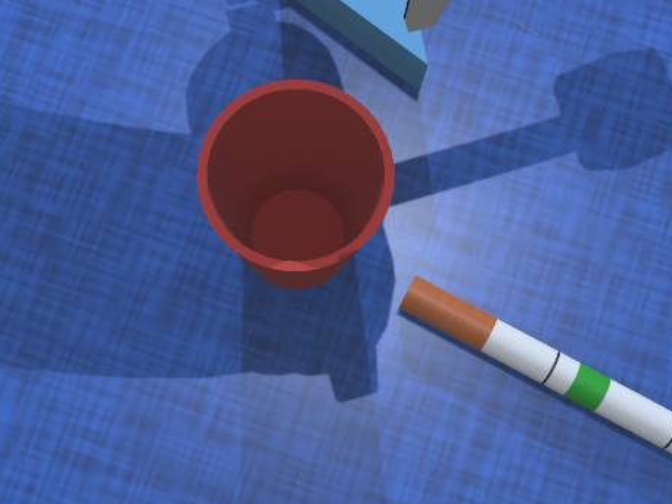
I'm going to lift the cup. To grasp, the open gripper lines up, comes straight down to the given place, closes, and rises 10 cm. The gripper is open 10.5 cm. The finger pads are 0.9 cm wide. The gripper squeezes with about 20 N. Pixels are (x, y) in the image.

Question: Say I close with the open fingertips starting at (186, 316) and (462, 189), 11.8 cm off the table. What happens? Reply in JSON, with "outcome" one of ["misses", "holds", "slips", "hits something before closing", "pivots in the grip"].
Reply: {"outcome": "misses"}
